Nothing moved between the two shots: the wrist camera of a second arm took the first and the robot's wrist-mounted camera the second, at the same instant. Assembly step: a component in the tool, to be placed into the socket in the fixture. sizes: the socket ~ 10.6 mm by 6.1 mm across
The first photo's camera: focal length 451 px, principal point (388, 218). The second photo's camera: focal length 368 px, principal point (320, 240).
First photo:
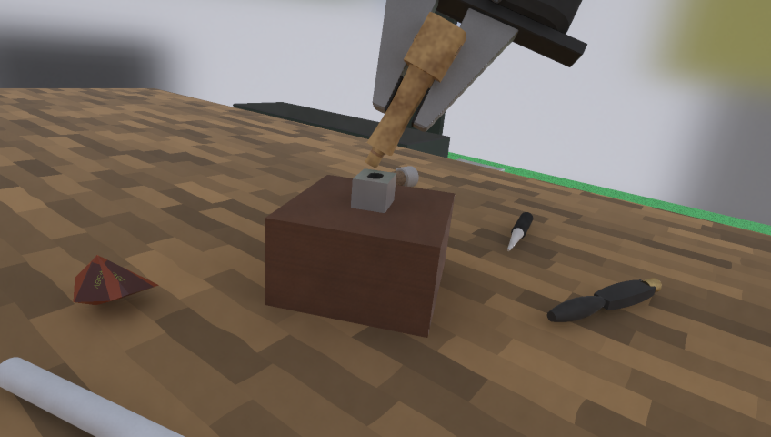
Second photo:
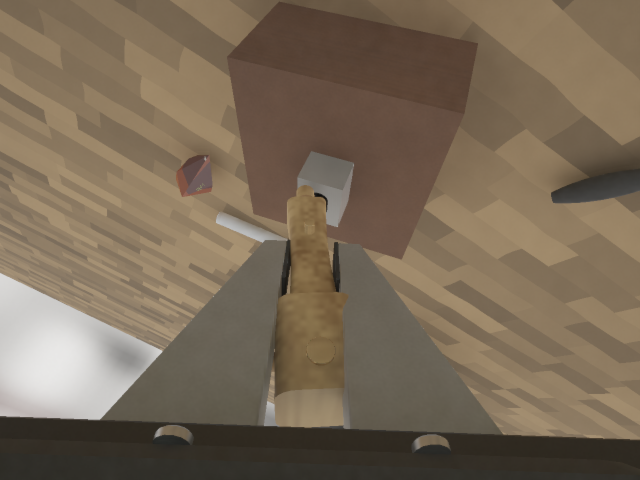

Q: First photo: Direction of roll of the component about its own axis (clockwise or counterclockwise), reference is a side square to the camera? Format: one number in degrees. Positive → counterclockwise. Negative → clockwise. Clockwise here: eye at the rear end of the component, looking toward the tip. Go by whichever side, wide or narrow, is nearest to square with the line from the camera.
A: -8
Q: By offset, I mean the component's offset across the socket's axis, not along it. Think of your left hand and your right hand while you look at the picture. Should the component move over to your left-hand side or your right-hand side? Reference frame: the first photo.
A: It should move over to the right-hand side.
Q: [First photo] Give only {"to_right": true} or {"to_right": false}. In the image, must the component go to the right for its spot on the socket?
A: {"to_right": true}
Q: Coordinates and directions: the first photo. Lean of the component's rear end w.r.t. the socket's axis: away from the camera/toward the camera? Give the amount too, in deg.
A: away, 6 degrees
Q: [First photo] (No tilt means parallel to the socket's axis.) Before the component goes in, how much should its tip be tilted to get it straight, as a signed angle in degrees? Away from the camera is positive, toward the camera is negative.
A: +6°
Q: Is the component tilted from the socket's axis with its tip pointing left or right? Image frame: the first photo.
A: left
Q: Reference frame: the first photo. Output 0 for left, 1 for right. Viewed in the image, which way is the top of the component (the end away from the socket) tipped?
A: 1
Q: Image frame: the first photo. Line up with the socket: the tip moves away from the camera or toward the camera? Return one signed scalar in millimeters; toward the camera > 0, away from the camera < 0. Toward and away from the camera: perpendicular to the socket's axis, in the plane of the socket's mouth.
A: 6.6
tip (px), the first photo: (371, 164)
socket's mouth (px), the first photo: (375, 175)
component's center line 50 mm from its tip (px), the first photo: (424, 68)
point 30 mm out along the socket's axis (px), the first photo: (381, 110)
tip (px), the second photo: (304, 196)
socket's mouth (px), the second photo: (318, 203)
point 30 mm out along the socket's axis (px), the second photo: (286, 272)
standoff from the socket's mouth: 3.6 mm
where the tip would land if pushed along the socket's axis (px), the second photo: (308, 189)
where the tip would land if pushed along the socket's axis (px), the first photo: (370, 171)
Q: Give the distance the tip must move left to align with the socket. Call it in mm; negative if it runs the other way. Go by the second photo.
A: -5.3
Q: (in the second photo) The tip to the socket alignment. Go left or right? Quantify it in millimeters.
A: right, 5.3 mm
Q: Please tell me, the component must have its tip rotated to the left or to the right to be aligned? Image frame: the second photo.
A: To the right.
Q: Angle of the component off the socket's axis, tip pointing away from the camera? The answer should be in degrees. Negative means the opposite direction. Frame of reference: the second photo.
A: 17
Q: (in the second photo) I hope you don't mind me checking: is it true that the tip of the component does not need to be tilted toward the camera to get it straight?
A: No
